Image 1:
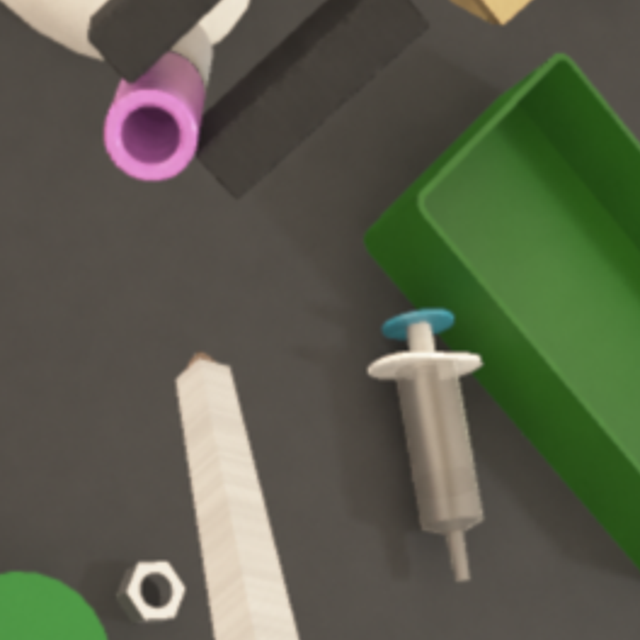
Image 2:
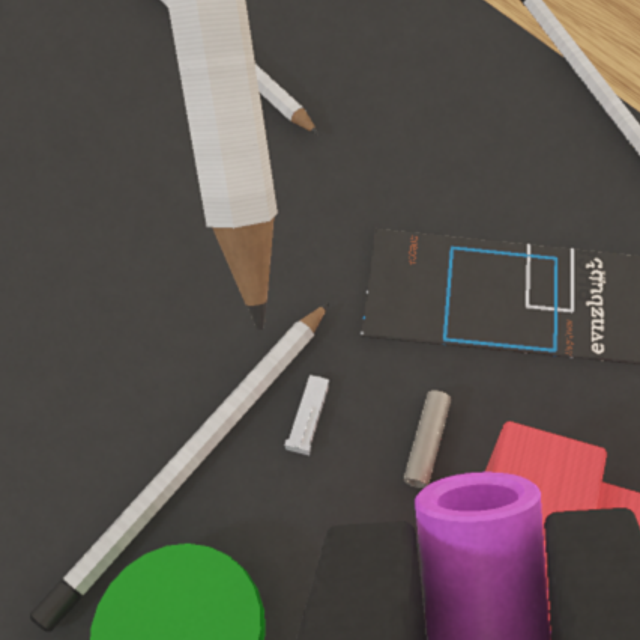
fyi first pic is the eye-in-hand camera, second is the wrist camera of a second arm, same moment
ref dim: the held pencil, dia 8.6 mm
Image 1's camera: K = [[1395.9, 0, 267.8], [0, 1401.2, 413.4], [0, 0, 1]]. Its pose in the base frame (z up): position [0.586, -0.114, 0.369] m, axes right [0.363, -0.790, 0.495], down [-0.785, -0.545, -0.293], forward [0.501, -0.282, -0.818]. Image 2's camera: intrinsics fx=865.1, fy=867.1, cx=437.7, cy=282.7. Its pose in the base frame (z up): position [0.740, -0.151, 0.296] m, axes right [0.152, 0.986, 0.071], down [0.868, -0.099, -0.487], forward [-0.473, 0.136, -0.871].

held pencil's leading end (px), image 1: (199, 353)
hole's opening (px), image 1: (150, 136)
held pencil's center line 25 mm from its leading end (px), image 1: (212, 419)
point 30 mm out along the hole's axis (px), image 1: (131, 205)
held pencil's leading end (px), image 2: (260, 328)
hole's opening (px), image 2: (477, 492)
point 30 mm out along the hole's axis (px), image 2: (455, 219)
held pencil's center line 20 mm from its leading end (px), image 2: (234, 166)
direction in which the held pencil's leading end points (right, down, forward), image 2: [0.10, 0.96, 0.27]
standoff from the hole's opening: 18.0 mm
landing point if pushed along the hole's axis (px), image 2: (275, 470)
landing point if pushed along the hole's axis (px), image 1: (205, 304)
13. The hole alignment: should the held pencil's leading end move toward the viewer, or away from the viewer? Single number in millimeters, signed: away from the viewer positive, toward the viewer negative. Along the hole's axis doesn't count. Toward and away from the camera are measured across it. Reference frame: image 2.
-15.7
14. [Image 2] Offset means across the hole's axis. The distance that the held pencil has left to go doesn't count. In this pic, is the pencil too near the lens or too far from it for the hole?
Too far
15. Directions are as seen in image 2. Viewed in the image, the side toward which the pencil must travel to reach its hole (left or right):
Right
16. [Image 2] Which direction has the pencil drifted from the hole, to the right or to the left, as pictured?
It has drifted to the left.
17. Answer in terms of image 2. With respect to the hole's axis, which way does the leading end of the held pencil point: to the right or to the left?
right
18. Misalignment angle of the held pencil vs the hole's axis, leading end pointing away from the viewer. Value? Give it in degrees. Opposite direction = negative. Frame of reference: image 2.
9
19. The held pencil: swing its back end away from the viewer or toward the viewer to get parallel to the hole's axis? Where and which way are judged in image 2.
away
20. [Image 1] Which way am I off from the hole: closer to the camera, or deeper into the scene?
Deeper into the scene.
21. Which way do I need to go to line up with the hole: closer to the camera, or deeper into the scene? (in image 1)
Closer to the camera.
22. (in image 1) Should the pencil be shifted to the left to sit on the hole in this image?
Yes
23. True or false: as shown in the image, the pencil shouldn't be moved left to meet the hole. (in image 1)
False
